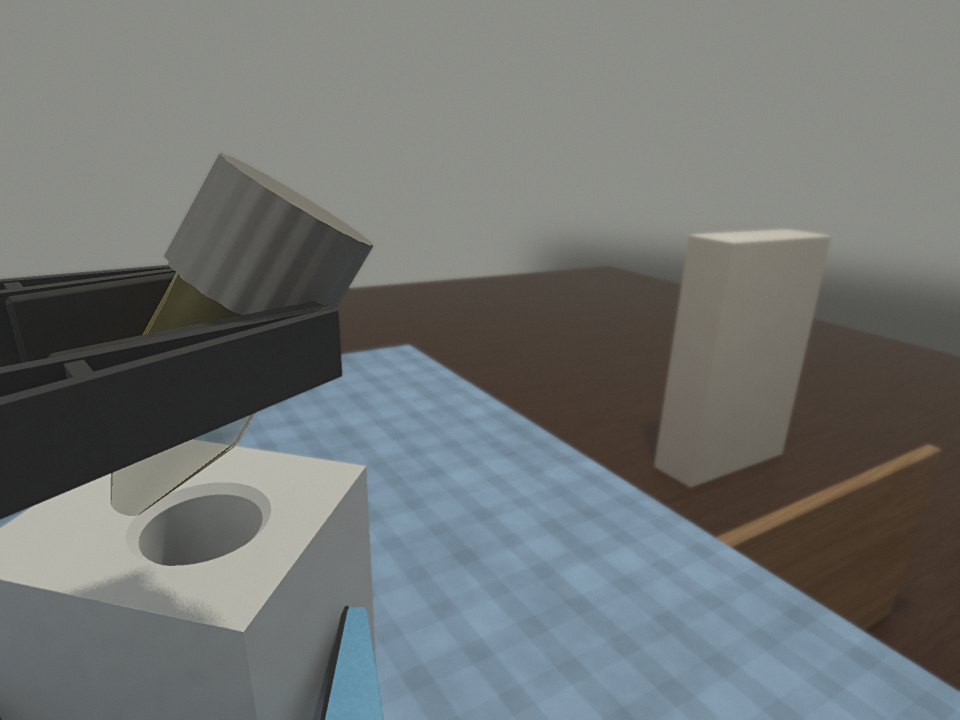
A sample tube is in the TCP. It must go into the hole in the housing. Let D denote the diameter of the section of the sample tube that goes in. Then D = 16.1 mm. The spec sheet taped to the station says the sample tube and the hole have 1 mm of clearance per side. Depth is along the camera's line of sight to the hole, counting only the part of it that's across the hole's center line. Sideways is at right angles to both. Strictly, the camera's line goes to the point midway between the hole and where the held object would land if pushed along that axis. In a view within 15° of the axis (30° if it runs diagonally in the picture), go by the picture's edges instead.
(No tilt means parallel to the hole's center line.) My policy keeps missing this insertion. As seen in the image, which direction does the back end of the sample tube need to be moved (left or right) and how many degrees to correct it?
Left, 33 degrees
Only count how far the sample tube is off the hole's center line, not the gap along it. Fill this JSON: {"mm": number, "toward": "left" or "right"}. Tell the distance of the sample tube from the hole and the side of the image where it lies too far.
{"mm": 8.8, "toward": "left"}
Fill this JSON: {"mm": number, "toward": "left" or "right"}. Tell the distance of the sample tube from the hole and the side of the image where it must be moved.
{"mm": 8.8, "toward": "right"}
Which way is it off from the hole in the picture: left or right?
Left
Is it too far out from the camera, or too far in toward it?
Too far in toward the camera, 10.1 mm.
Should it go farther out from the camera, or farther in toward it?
Farther out from the camera, 10.1 mm.
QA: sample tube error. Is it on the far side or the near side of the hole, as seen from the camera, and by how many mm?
Near side, 10.1 mm
